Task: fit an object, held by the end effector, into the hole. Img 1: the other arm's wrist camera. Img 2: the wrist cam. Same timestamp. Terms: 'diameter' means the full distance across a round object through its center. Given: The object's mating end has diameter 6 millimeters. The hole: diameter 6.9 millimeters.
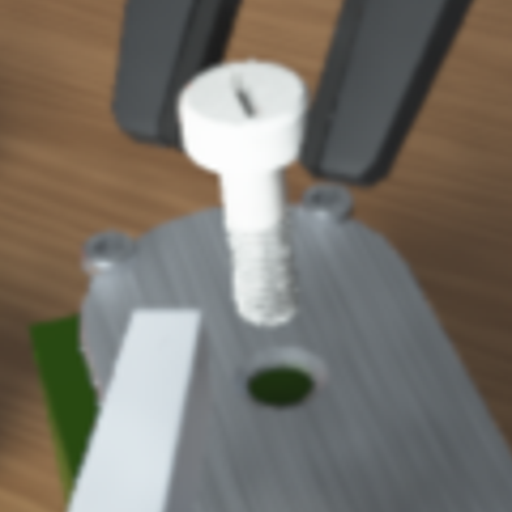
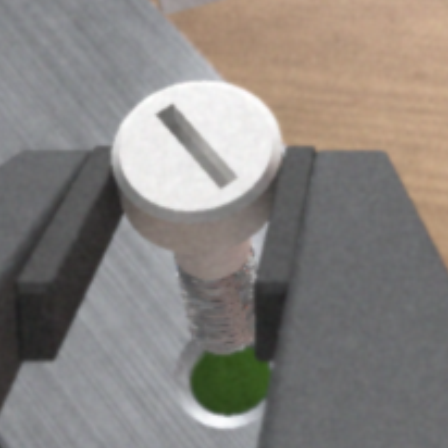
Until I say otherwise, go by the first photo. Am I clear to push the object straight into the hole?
Yes. It's lined up and straight, so slide it straight in.
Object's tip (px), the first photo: [269, 305]
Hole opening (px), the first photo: [280, 377]
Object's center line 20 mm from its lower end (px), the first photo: [249, 137]
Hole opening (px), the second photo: [230, 373]
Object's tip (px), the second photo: [225, 321]
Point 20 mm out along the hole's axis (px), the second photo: [206, 252]
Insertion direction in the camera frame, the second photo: [0.00, 0.64, 0.76]
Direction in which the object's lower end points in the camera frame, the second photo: [-0.01, 0.65, 0.76]
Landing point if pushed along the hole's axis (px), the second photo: [235, 374]
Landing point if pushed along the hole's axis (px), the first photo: [276, 376]
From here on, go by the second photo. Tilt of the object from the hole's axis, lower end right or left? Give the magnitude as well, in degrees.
Left, 1°
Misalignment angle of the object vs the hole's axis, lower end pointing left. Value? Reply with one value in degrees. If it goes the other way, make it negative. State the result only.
1
